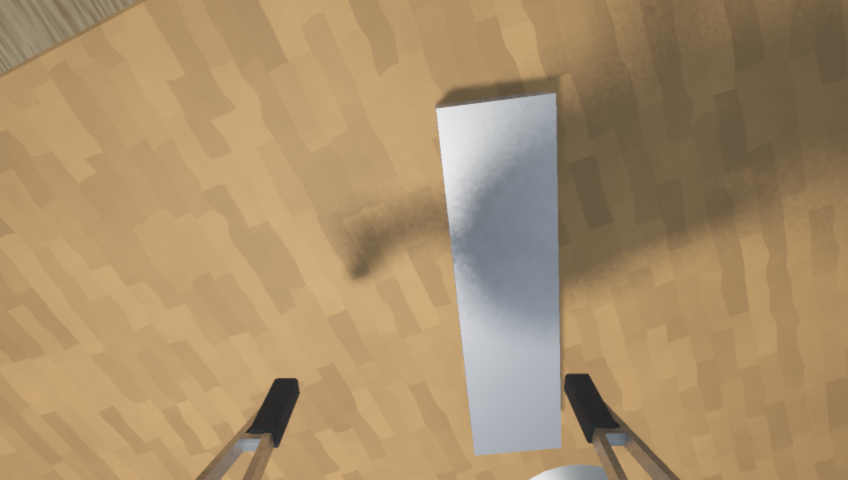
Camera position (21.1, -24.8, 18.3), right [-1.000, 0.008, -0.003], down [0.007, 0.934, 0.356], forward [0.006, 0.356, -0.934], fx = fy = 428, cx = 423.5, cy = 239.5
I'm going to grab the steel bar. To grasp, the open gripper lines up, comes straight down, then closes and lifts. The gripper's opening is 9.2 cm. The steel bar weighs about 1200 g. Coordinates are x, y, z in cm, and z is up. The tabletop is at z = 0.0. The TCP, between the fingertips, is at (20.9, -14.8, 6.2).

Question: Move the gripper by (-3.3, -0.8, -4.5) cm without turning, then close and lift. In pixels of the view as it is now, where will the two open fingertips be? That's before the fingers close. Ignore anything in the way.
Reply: (401, 301) and (611, 297)

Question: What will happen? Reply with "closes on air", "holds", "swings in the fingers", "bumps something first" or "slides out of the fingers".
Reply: holds
